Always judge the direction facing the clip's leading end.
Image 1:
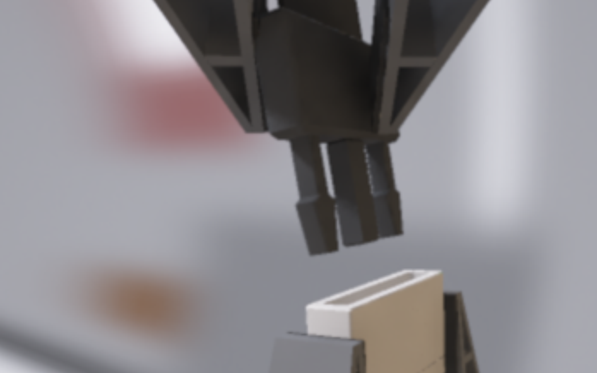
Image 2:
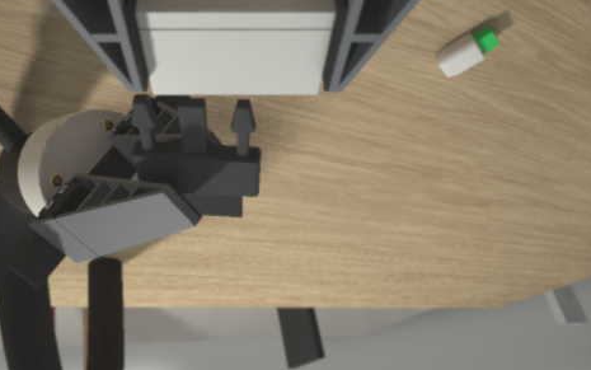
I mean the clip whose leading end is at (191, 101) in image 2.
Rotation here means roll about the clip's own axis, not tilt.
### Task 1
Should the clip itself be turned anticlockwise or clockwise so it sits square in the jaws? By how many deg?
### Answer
Clockwise, 28.7°
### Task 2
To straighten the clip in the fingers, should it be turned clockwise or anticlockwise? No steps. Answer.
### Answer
Clockwise
